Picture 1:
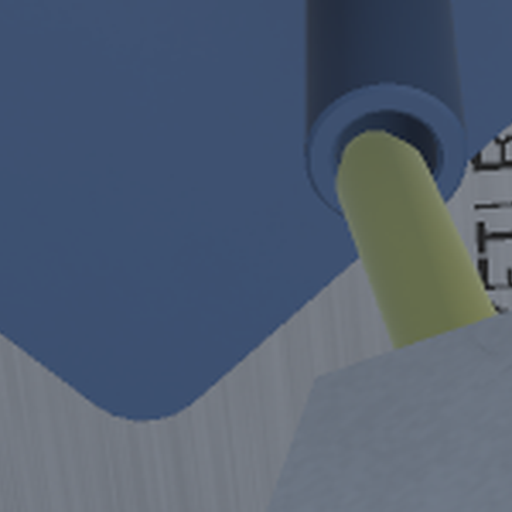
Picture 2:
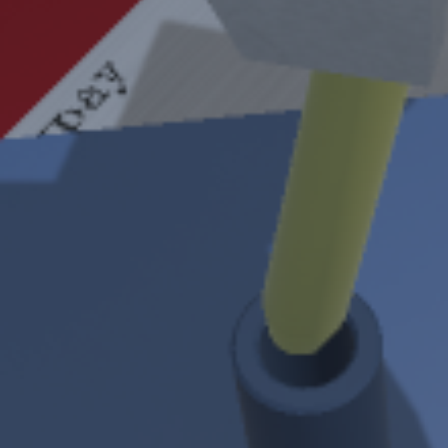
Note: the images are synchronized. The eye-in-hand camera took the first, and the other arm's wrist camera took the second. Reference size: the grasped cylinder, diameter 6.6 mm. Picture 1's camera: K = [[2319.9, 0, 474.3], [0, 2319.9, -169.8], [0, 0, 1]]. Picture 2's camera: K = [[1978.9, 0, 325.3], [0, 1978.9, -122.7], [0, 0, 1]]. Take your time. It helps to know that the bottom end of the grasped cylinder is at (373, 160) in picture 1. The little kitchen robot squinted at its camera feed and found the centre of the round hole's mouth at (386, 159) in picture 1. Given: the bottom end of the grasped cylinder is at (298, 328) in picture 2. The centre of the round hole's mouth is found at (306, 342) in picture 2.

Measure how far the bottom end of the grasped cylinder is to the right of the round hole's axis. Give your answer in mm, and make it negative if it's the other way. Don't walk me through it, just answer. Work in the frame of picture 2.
-0.5

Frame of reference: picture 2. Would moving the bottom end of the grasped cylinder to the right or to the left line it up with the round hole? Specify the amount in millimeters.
Right, 0.5 mm
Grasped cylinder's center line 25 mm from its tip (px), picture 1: (437, 313)
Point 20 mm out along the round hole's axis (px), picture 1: (395, 319)
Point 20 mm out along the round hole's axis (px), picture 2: (287, 196)
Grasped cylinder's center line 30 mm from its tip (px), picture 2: (356, 91)
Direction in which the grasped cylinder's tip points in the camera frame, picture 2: [-0.14, 0.69, 0.71]
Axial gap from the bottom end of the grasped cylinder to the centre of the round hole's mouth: 0.6 mm
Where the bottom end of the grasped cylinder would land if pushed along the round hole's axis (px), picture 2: (298, 332)
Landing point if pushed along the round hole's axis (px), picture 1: (373, 156)
